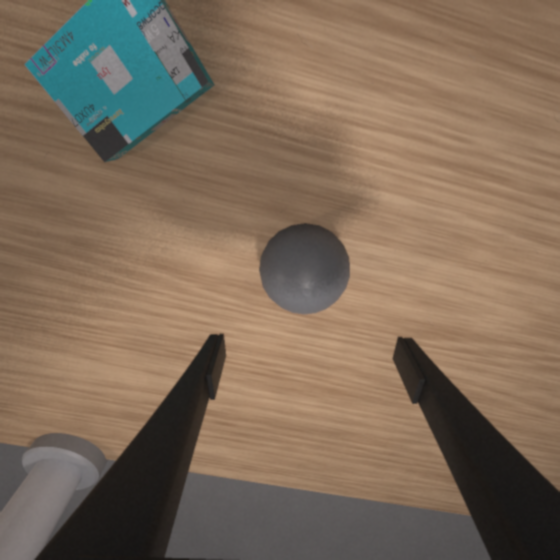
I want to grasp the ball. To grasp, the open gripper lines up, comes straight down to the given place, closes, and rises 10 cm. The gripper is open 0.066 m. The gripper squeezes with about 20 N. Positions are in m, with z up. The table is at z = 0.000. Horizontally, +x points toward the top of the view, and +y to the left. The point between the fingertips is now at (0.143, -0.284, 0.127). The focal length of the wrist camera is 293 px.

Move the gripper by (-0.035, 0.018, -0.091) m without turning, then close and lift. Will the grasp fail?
Yes.

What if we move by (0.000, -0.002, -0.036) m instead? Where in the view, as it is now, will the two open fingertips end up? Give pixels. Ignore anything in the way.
(243, 295) and (376, 297)

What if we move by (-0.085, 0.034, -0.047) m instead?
(198, 394) and (296, 395)
